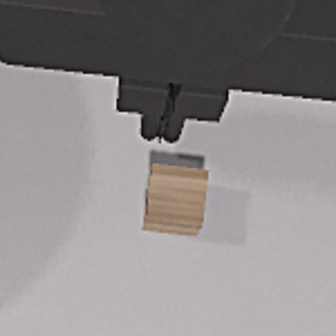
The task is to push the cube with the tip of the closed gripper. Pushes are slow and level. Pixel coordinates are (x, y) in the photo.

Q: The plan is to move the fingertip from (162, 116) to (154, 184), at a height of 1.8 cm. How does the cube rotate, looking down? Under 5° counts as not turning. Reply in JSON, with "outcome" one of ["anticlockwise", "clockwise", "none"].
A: {"outcome": "anticlockwise"}
